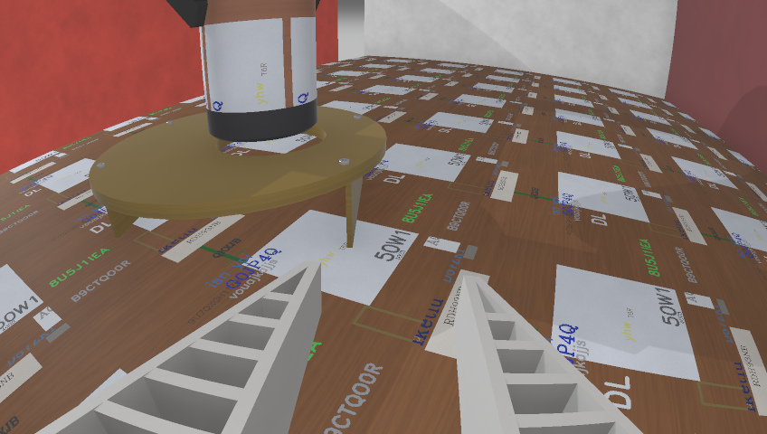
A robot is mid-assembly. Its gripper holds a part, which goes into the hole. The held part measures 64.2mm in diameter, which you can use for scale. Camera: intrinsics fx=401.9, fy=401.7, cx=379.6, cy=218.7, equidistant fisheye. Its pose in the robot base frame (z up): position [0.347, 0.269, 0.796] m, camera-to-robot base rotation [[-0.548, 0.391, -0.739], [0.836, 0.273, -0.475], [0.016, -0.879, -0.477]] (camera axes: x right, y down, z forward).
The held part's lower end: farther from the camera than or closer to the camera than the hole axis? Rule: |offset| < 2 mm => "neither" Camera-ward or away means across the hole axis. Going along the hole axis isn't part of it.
Closer

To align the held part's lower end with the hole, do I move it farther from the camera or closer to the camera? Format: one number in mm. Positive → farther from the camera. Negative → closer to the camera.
8

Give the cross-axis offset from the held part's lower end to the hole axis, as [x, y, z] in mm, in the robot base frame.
[-8.2, -3.4, 0.0]

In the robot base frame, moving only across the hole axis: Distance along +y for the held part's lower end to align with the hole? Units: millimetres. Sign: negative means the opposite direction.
-3

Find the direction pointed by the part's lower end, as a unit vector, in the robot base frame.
[0.00, 0.00, -1.00]

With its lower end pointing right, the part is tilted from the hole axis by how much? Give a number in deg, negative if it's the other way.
-0.2

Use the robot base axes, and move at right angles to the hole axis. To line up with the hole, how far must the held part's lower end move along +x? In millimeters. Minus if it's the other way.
-8
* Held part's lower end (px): [263, 126]
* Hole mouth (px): [270, 137]
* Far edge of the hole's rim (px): [269, 123]
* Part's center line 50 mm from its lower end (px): [258, 41]
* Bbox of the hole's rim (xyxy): [215, 122, 326, 156]
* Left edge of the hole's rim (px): [216, 143]
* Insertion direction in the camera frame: [-0.02, 0.88, 0.48]
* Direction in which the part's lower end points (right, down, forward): [-0.02, 0.88, 0.48]
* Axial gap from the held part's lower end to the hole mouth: 9 mm
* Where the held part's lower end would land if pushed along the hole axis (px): [264, 141]
